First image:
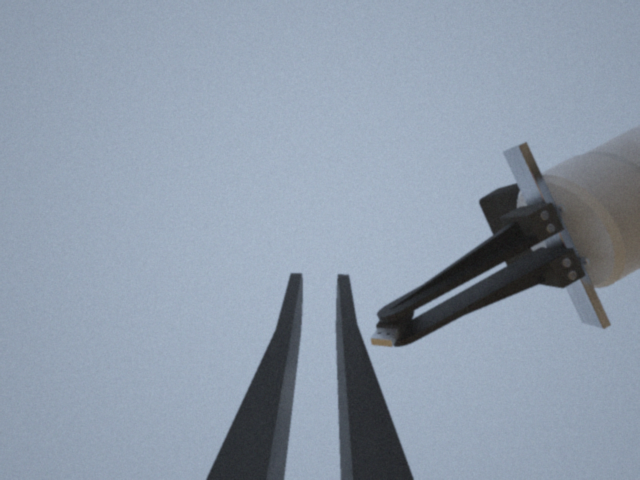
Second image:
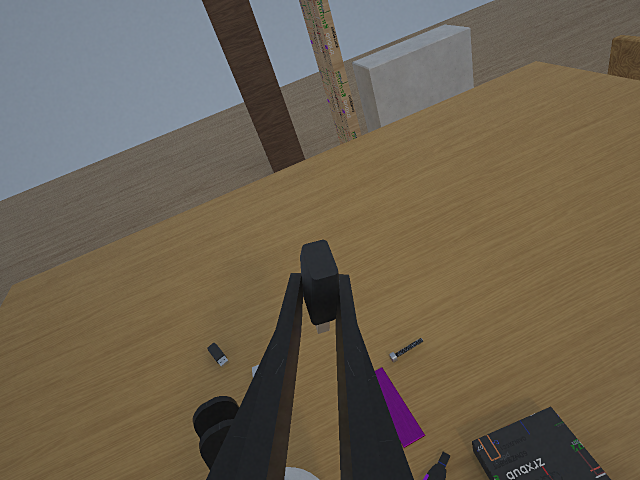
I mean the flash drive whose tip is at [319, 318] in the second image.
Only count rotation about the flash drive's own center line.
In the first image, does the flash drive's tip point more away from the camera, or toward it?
toward
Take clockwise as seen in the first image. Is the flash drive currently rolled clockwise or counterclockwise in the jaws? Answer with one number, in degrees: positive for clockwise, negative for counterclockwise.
19
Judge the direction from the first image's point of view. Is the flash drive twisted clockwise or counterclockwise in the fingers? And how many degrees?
19 deg clockwise
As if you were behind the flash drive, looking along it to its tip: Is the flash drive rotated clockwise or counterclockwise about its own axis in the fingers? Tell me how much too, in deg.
19 deg counterclockwise
